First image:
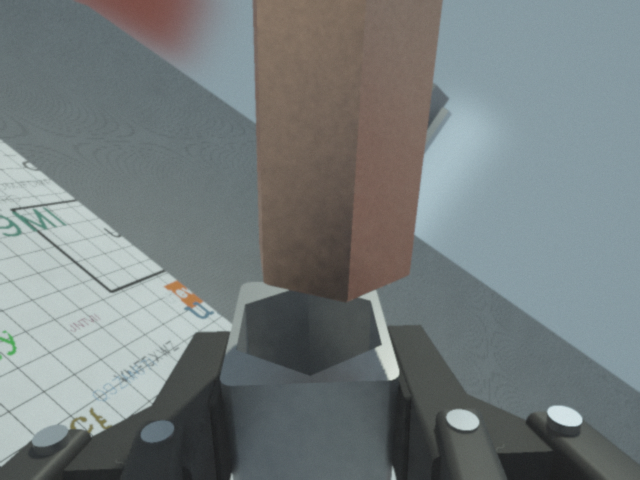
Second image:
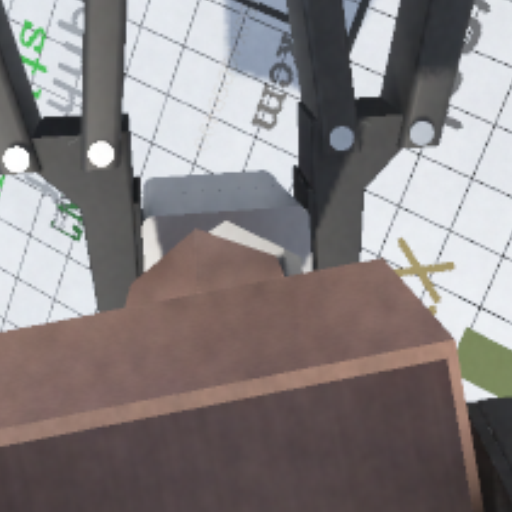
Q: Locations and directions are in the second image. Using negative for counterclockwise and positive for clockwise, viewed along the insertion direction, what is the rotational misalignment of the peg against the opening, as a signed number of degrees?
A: -7°
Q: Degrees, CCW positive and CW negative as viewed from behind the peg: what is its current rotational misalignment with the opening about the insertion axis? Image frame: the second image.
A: 7°
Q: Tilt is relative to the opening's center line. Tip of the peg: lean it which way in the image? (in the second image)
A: Left
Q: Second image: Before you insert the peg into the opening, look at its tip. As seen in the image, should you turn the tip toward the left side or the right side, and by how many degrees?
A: The left side, 2 degrees
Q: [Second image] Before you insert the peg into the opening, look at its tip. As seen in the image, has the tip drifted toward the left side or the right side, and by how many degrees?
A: The right side, 2 degrees
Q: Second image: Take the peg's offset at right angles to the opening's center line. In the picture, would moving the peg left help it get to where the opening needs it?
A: No
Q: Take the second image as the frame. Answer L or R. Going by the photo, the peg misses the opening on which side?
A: L
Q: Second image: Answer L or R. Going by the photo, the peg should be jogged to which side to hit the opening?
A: R
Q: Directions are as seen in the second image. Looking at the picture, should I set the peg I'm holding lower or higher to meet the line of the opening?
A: lower
